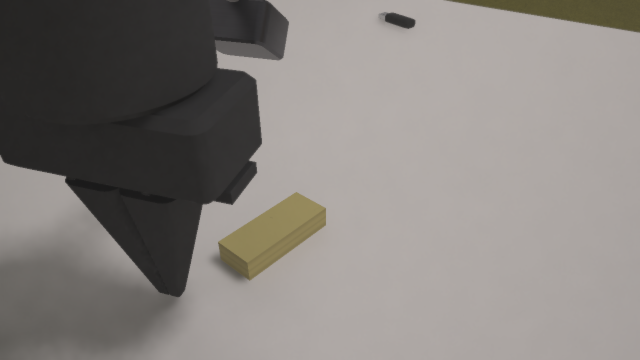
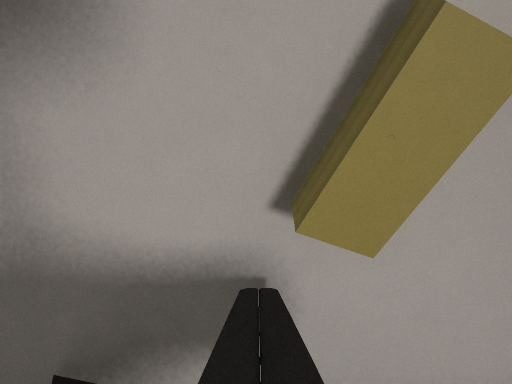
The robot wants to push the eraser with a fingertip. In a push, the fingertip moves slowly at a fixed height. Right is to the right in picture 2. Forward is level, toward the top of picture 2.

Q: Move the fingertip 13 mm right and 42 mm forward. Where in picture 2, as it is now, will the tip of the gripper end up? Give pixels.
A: [309, 184]

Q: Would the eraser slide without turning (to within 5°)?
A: No.

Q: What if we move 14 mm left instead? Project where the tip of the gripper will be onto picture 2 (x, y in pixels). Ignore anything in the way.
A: [214, 293]

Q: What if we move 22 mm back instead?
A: [258, 334]

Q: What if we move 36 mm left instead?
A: [144, 293]
